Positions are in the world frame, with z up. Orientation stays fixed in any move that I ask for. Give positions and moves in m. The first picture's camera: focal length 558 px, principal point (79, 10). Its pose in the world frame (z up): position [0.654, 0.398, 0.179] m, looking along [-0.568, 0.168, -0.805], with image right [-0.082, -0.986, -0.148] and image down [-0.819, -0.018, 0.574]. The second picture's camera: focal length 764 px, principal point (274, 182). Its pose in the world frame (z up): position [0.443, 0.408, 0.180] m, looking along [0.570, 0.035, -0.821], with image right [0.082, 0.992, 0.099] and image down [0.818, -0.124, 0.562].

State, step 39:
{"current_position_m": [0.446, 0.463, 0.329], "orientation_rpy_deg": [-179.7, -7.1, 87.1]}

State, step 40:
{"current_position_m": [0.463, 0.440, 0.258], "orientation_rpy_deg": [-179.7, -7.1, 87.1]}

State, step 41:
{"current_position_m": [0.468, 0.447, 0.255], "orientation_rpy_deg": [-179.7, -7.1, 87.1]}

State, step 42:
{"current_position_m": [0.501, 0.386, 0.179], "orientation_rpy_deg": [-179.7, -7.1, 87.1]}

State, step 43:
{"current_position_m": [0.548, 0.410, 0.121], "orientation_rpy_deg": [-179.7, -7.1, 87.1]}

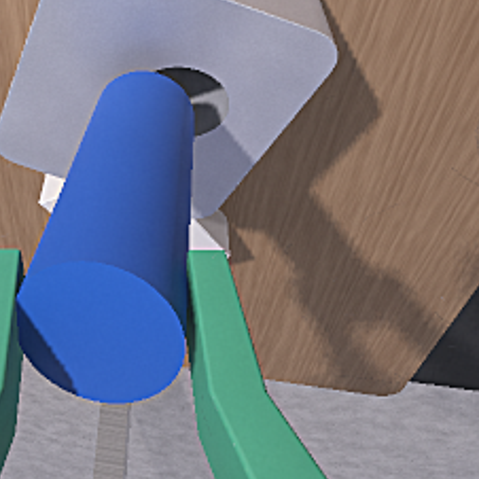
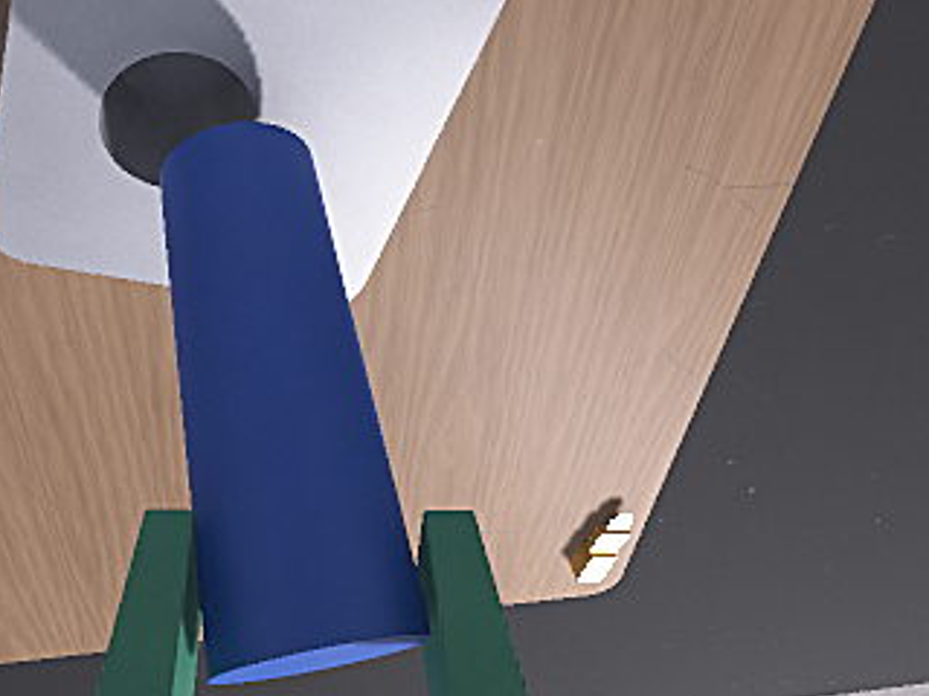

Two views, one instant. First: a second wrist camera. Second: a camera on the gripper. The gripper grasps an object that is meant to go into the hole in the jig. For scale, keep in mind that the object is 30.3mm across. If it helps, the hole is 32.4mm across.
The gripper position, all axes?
[0.548, 0.410, 0.121]
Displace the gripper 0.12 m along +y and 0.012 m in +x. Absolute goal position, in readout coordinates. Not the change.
[0.560, 0.530, 0.121]
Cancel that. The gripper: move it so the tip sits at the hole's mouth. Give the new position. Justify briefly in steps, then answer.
Now at [0.548, 0.410, 0.121]
Move by [-0.006, -0.011, -0.012]
x: 0.548 - 0.006 = 0.542
y: 0.410 - 0.011 = 0.399
z: 0.121 - 0.012 = 0.109
Answer: [0.542, 0.399, 0.109]
